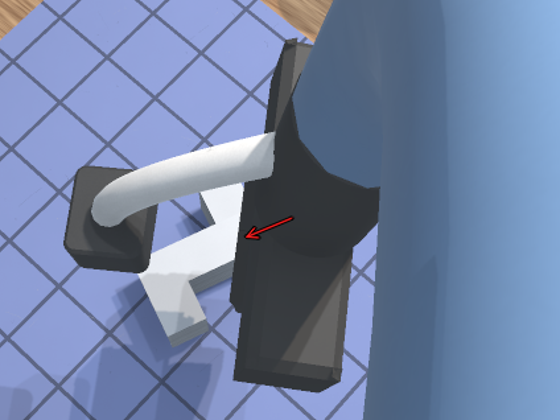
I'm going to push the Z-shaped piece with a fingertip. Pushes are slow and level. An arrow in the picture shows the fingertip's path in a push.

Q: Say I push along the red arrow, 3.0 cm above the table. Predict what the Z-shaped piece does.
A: It slides along with almost no turn.

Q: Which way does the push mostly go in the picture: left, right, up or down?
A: left

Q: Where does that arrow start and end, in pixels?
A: From (291, 218) to (246, 236)
